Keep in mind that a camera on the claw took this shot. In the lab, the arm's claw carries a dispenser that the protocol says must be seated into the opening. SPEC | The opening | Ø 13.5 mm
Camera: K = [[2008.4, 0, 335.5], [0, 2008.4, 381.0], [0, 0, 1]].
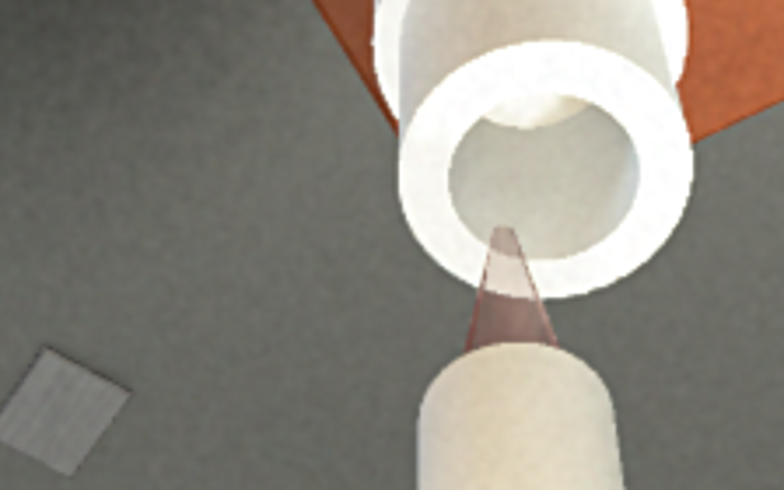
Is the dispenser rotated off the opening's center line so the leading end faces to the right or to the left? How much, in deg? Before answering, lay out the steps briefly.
Leading end at (503, 235)
20 mm back along its center line: (515, 409)
If it were straight, that would be at (517, 409)
The difference has a component of 1.9 px to the left
At about 17.04 px/mm, that's 1.9 / 17.04 = 0.1 mm
Its rear end leans asin(0.1 / 20) = 0° that way
=> 0°
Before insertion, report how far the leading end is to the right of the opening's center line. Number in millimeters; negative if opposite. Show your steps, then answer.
Leading end at (503, 235), opening at (544, 178)
Gap along the axis ≈ 6.5 mm
Pushed straight in, it lands at (499, 187)
Its miss has a component of 45.5 px to the left
Scale that way ≈ 14.44 px/mm
Offset = 45.5 / 14.44 = 3.2 mm
=> -3.2
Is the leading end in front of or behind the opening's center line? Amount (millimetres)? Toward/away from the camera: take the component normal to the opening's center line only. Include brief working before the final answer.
Leading end at (503, 235), opening at (544, 178)
Gap along the axis ≈ 6.5 mm
Pushed straight in, it lands at (499, 187)
Its miss has a component of 3.8 px away from the viewer
Scale that way ≈ 12.56 px/mm
Offset = 3.8 / 12.56 = 0.3 mm
=> behind, 0.3 mm
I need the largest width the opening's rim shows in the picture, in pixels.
195 px
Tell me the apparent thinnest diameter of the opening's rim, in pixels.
168 px
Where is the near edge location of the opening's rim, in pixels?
(536, 92)
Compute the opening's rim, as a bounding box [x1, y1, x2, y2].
[448, 91, 641, 260]
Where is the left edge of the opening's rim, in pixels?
(448, 188)
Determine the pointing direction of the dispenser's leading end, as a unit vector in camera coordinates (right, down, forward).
[0.03, -0.57, 0.82]
